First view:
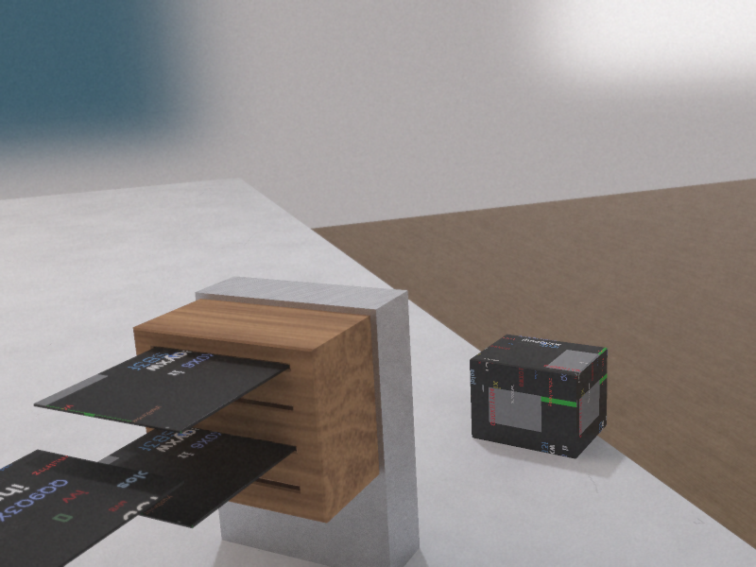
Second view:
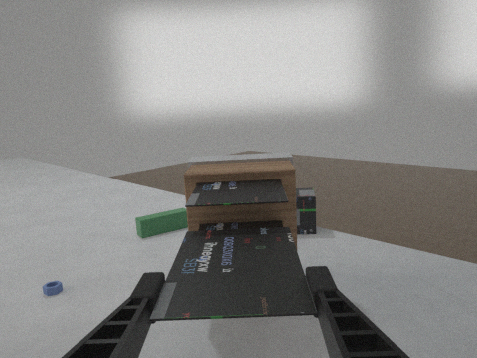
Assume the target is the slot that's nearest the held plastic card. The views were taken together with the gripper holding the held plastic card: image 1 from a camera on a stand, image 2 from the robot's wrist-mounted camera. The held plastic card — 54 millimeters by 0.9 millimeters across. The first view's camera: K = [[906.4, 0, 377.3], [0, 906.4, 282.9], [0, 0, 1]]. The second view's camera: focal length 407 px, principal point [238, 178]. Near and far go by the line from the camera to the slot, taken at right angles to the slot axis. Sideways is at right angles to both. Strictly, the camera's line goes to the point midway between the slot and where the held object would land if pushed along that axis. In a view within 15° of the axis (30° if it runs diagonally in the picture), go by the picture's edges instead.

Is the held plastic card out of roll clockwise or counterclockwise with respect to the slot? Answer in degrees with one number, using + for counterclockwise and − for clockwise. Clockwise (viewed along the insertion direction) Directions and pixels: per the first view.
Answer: 0

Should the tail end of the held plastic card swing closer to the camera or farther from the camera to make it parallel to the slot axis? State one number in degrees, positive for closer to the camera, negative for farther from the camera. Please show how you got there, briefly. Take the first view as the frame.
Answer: If it were straight, the held plastic card would be seen about 51° from end-on
It's seen about 51° from end-on
Its tail end leans 51 - 51 = 0°
Answer: 0
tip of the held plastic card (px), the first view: [107, 465]
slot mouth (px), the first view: [221, 398]
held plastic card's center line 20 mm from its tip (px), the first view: [53, 497]
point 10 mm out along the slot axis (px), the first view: [202, 409]
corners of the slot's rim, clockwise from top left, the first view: [158, 386], [289, 406], [289, 411], [159, 390]
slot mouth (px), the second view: [239, 203]
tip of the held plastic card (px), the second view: [237, 229]
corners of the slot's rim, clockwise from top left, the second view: [199, 204], [280, 200], [280, 202], [199, 206]
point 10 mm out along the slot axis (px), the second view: [239, 207]
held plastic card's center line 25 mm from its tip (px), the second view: [236, 247]
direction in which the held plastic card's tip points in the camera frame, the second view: [0.02, -0.21, 0.98]
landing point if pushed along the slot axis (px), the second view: [239, 203]
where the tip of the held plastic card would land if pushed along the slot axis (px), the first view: [221, 398]
